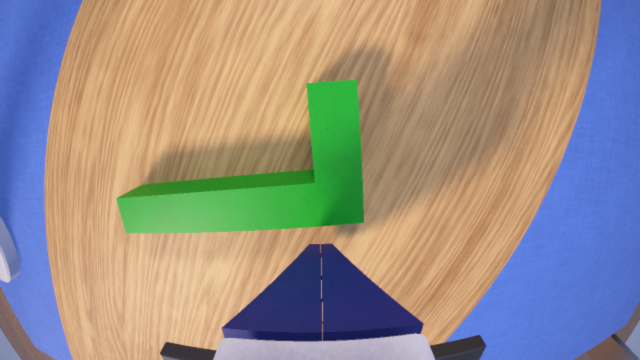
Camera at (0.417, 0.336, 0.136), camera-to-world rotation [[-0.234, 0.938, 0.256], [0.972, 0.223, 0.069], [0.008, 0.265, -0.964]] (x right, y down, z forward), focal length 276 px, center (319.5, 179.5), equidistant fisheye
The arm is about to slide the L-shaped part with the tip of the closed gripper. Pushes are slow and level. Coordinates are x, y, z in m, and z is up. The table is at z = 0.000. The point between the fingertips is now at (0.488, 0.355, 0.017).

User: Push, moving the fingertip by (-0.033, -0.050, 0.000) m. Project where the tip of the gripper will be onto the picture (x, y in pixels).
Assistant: (231, 174)

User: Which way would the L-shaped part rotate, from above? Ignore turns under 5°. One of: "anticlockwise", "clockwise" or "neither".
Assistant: neither
